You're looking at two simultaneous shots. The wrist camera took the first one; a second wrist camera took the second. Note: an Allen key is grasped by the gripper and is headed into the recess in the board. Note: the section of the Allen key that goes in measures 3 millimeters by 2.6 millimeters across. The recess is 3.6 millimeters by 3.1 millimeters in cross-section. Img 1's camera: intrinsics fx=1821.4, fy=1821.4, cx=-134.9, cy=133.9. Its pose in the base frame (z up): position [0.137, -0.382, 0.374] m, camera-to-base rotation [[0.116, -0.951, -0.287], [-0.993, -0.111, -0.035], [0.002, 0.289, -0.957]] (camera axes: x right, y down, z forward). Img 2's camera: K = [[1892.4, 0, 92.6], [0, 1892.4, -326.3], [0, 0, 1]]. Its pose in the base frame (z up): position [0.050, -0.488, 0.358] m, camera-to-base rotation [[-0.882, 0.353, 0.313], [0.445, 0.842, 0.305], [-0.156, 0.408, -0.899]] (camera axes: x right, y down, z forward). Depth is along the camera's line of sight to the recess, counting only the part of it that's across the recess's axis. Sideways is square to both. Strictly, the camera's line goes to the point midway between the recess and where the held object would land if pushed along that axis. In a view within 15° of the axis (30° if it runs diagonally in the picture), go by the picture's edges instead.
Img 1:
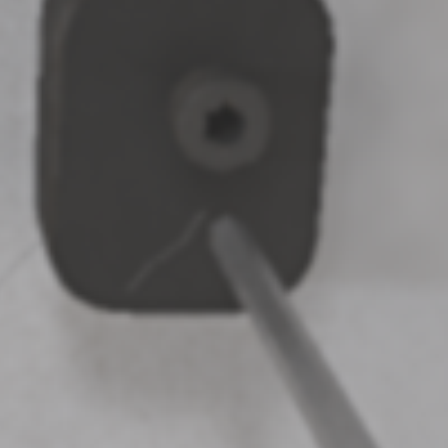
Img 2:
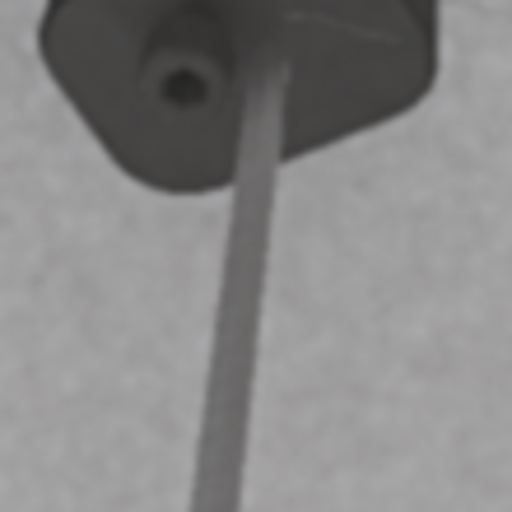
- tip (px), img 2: (271, 57)
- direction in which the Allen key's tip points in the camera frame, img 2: [0.16, -0.41, 0.90]
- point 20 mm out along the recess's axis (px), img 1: (283, 212)
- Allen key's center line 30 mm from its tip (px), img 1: (319, 397)
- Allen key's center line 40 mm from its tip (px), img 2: (218, 483)
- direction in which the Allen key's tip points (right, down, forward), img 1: [0.00, -0.29, 0.96]

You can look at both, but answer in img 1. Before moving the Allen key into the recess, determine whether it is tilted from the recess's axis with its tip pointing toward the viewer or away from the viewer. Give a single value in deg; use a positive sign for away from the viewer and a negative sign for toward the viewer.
+0.2
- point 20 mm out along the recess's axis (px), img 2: (149, 269)

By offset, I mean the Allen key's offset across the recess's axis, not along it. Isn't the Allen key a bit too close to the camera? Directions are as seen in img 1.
No
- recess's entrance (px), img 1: (226, 127)

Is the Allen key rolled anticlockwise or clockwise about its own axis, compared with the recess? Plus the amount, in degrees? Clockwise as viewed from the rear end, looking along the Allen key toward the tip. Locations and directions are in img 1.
Unclear from this view: somewhere between 7.0° clockwise and 22.0° anticlockwise. A closer look or another angle would help.
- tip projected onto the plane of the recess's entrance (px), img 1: (223, 227)
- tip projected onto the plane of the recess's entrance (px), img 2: (272, 46)
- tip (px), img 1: (226, 233)
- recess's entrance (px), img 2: (182, 89)
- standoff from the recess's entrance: 1.4 mm
